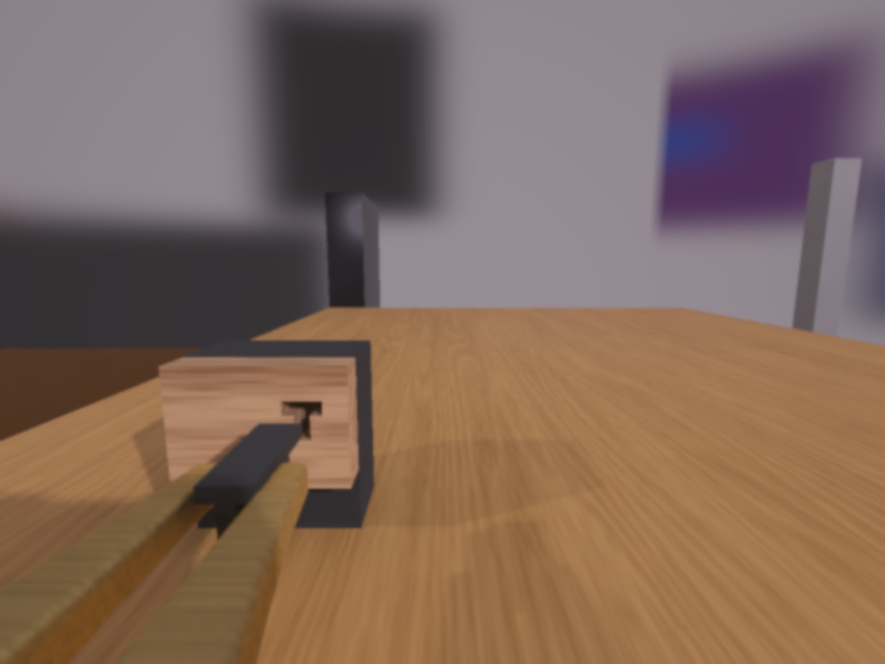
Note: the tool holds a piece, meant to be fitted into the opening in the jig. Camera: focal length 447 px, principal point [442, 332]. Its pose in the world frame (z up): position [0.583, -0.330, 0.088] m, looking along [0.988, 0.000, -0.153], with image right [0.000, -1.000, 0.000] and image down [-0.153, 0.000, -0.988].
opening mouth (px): [302, 421]
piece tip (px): [281, 443]
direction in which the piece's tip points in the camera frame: [-0.04, -0.15, 0.99]
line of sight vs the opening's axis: 26°
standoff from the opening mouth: 13.3 mm
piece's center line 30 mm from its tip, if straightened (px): [227, 503]
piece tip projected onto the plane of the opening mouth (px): [297, 425]
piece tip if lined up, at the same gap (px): [286, 438]
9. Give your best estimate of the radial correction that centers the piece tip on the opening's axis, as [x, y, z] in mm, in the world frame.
[0.0, -1.5, 1.4]
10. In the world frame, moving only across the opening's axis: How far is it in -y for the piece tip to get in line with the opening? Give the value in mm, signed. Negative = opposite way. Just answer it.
+1.5
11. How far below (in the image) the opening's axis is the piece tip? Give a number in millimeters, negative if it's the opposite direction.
+1.4
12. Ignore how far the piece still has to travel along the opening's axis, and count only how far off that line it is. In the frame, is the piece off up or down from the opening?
down
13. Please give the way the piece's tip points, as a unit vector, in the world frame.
[1.00, 0.04, 0.00]
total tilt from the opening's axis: 2°
